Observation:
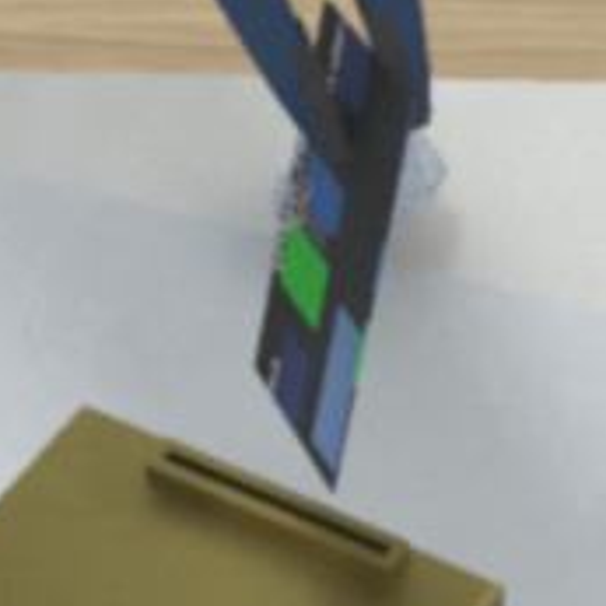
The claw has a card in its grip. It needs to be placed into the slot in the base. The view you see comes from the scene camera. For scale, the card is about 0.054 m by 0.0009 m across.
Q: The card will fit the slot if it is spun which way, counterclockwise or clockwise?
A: counterclockwise
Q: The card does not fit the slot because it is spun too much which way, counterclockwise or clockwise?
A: clockwise
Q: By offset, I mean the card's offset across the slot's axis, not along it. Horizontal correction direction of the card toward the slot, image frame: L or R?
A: L
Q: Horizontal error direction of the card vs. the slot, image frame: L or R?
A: R
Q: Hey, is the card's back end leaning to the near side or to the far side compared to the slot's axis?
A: Far side
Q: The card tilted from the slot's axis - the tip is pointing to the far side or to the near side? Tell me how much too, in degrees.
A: Near side, 19 degrees
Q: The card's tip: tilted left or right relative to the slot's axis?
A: Left
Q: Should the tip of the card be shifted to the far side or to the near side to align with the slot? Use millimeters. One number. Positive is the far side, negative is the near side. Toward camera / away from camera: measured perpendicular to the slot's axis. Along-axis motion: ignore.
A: -4.0
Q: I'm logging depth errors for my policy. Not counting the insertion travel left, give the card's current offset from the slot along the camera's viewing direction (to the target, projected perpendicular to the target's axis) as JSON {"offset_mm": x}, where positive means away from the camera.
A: {"offset_mm": 4.0}
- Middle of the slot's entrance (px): [275, 501]
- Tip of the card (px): [292, 428]
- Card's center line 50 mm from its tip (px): [335, 212]
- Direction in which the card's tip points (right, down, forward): [-0.20, 0.89, 0.42]
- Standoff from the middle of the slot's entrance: 18.0 mm
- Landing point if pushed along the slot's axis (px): [297, 485]
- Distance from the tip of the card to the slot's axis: 6.4 mm
